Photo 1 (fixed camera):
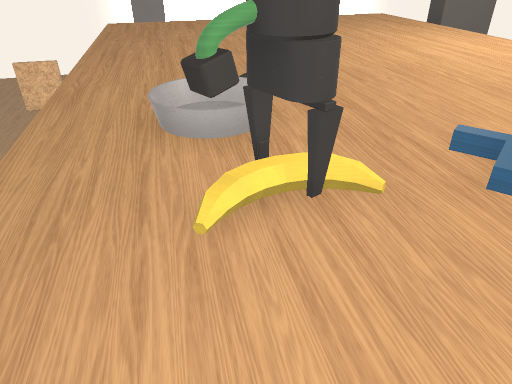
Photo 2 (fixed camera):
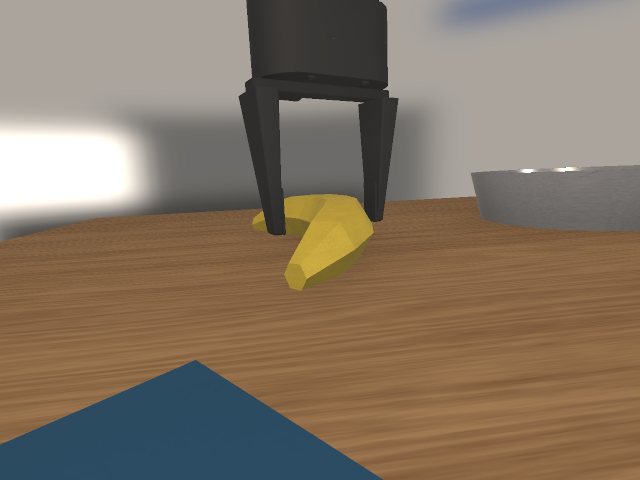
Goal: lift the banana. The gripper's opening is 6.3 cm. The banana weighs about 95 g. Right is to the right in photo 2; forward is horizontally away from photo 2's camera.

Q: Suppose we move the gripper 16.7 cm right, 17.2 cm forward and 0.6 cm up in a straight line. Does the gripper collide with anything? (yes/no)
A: yes
